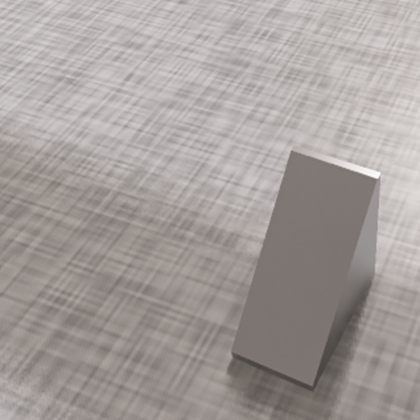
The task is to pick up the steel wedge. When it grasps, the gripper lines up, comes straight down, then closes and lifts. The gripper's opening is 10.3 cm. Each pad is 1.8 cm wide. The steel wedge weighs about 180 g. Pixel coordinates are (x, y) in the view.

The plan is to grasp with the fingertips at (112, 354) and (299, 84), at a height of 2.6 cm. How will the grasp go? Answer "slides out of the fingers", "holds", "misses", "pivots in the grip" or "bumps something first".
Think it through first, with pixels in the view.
Way in: clear.
Between the pads: nothing. They close 0.8 cm to the side of it.
Answer: misses
